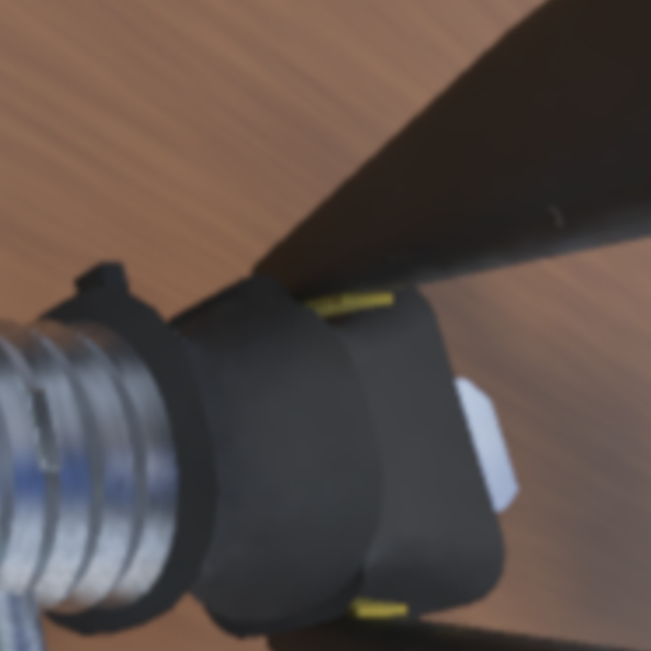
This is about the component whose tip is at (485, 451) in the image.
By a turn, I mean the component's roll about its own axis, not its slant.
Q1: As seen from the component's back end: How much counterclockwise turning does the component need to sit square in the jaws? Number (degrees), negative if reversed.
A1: -16
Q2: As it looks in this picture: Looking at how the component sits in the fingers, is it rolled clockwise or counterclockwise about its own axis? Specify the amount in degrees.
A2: 16° counterclockwise
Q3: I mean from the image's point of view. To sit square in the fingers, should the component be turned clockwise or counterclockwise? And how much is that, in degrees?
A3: 16° clockwise
